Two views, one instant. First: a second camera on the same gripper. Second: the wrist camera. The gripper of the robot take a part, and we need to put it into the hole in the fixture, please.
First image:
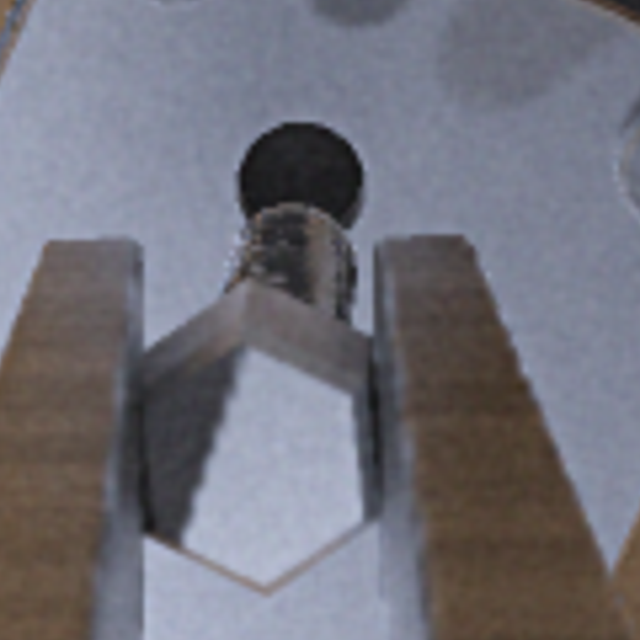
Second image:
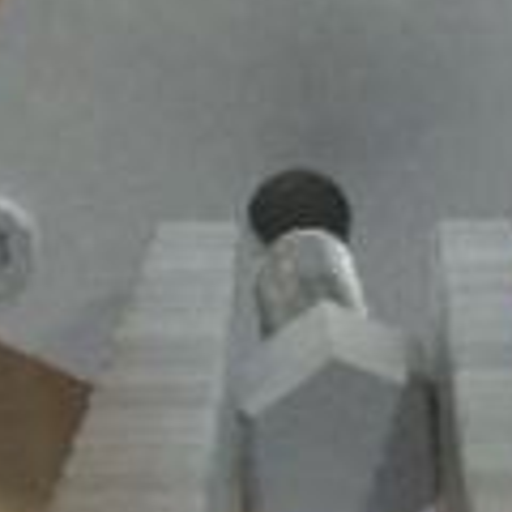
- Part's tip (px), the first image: [294, 265]
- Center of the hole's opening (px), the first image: [301, 186]
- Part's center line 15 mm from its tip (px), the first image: [268, 388]
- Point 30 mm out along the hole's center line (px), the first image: [314, 421]
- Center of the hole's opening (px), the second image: [299, 222]
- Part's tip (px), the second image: [306, 281]
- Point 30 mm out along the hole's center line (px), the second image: [293, 435]
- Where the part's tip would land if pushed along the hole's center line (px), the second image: [307, 216]
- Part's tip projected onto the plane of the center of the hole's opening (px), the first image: [290, 193]
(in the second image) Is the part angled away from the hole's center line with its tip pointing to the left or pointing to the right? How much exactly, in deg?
5° left
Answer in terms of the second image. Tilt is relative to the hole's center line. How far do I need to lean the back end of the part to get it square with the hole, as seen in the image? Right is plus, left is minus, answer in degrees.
-5°
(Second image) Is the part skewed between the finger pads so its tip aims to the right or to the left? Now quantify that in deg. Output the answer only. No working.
5° left
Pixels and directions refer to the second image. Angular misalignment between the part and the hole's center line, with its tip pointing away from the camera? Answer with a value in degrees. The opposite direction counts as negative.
0
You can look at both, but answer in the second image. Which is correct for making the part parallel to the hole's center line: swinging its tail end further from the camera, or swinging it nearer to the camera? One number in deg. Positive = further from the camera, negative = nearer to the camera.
0
